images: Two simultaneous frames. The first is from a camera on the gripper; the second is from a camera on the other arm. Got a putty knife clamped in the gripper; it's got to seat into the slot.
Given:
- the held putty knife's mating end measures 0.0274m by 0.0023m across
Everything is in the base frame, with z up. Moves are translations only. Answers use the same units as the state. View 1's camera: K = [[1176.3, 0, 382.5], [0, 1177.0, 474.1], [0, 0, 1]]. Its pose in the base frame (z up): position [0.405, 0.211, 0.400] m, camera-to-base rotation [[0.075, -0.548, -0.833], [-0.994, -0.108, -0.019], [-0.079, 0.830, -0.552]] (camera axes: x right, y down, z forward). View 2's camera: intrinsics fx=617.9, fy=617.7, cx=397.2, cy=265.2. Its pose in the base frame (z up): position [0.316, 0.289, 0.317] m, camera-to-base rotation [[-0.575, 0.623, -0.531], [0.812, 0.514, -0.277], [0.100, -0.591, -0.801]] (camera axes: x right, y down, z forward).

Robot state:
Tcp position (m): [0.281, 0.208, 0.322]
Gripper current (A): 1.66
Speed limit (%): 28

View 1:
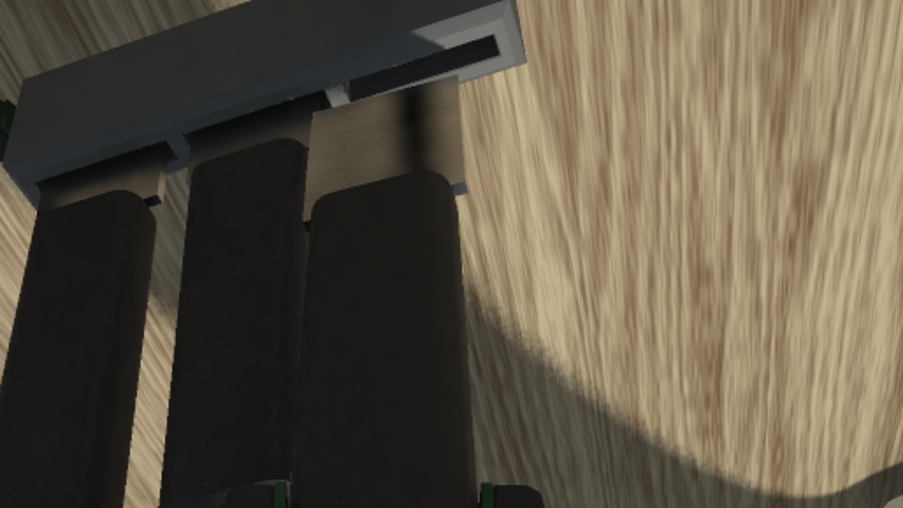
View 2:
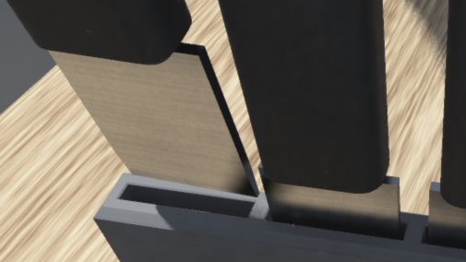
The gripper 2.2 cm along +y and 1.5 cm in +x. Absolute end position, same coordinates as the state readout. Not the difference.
[0.296, 0.230, 0.322]
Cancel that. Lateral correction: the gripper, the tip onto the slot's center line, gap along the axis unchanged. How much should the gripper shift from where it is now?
[0.000, -0.007, -0.001]
